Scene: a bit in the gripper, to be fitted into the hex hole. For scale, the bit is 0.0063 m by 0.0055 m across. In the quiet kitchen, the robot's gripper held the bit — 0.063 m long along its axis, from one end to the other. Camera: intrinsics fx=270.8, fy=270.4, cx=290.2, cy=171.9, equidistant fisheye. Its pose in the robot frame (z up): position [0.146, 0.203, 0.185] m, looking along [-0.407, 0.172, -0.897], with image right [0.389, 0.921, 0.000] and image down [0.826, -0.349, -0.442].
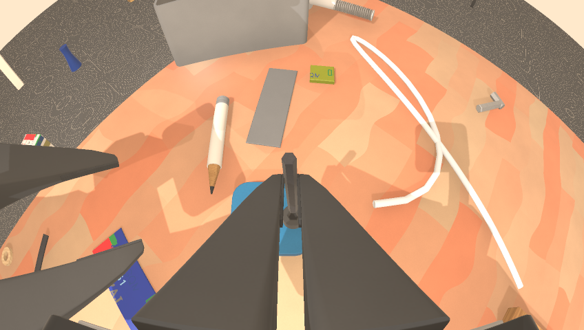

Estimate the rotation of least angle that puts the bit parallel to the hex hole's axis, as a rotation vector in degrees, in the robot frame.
[-2, 1, 0]

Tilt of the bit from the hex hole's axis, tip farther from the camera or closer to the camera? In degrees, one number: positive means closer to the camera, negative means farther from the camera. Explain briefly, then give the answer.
If it were straight, the bit would be seen about 18° from end-on
It's seen about 19° from end-on
Its rear end leans 19 - 18 = 1° farther from the camera, so its tip points closer to the camera
=> 1

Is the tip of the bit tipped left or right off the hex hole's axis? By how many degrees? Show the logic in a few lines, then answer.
Tip at (293, 209)
50 mm back along its center line: (290, 172)
If it were straight, that would be at (294, 173)
The difference has a component of 4.0 px left
At about 2.23 px/mm, that's 4.0 / 2.23 = 1.8 mm
Its rear end leans asin(1.8 / 50) = 2° that way, so its tip points right
=> right, 2°

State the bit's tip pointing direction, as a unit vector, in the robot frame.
[0.02, 0.03, -1.00]

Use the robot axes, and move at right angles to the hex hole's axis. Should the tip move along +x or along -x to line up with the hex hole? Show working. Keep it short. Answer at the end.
Move right ≈ 0.2 mm, along [0.42, 0.91, 0.00]
Move farther from the camera ≈ -1.6 mm, along [-0.91, 0.42, 0.00]
x: 0.2 × 0.42 + -1.6 × -0.91 = 1.5 mm
=> +x
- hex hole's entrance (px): (293, 214)
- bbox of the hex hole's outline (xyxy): [288, 210, 298, 219]
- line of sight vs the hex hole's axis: 17°
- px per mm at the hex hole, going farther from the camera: 1.5
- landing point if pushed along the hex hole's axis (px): (293, 212)
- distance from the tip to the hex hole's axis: 1.7 mm
